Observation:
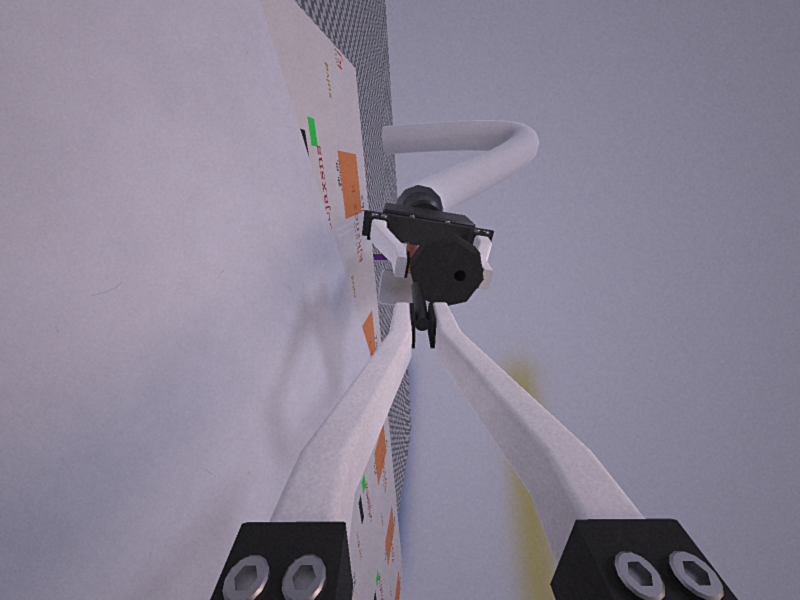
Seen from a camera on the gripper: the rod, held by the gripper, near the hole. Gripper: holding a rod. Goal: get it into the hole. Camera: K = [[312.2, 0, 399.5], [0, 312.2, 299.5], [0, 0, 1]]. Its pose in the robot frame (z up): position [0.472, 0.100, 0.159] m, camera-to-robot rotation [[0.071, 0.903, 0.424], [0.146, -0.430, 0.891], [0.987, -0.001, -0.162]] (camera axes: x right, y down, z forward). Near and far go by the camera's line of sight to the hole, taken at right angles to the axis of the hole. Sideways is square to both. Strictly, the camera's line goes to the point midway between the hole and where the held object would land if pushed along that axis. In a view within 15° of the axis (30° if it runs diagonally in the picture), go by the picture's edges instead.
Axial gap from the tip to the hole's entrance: 20.7 mm
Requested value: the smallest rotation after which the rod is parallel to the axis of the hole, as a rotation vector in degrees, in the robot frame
[0, 0, 0]
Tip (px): (416, 287)
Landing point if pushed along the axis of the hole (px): (414, 273)
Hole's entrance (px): (459, 276)
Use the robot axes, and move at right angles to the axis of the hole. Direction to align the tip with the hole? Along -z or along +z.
+z
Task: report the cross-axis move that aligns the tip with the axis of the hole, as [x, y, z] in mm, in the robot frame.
[3.8, 4.1, 26.0]
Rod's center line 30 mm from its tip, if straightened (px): (420, 314)
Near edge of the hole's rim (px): (458, 271)
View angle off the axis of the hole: 24°
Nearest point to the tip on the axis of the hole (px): (467, 290)
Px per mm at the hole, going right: 1.7
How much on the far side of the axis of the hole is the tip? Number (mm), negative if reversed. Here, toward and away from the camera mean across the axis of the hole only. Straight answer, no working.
-10.9
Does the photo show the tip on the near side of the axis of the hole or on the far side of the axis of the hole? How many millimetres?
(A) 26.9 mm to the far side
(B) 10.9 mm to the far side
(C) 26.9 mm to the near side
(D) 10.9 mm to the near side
D
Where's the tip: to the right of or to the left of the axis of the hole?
Left
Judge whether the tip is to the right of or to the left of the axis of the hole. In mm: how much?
Left, 24.3 mm
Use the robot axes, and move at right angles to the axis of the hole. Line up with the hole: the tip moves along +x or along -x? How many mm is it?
+x, 3.8 mm
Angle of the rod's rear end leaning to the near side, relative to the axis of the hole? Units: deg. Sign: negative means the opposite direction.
0
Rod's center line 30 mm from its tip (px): (420, 314)
